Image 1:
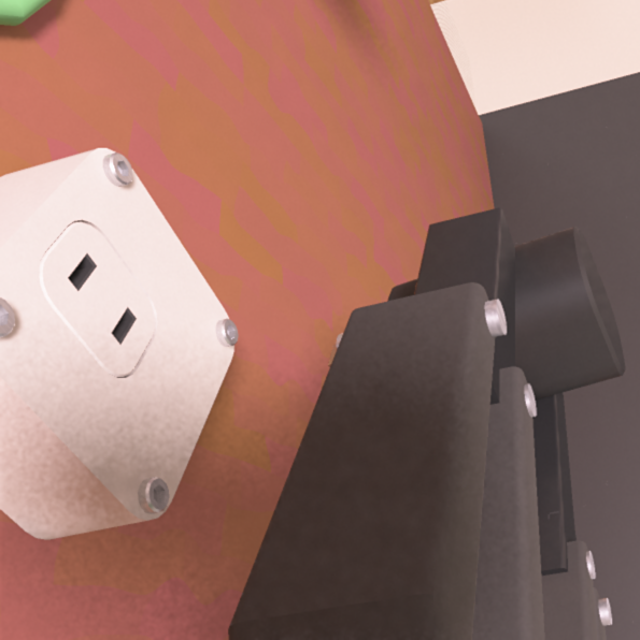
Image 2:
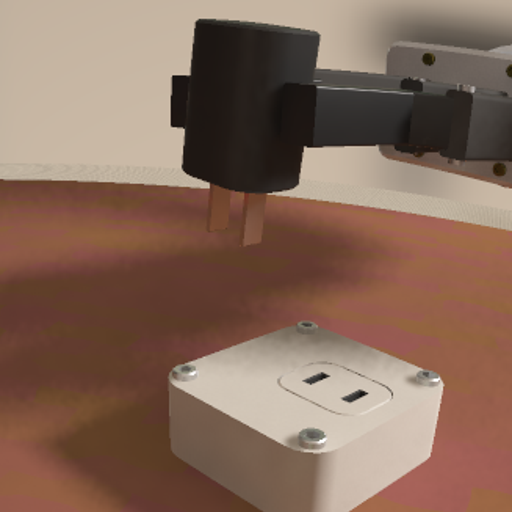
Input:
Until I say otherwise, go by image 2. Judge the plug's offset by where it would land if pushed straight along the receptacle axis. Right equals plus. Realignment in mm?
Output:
28 mm
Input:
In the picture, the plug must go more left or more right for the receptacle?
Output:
More right
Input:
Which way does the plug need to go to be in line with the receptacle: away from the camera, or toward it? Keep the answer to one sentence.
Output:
It needs to go toward the camera.
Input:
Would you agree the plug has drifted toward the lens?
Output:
No
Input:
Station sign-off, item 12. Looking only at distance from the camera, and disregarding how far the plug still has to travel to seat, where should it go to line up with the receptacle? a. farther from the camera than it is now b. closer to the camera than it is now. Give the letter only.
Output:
b
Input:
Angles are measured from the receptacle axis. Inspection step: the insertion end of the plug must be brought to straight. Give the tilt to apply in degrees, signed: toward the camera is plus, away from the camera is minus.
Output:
4°
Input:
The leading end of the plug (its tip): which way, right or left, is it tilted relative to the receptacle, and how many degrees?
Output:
Left, 4°
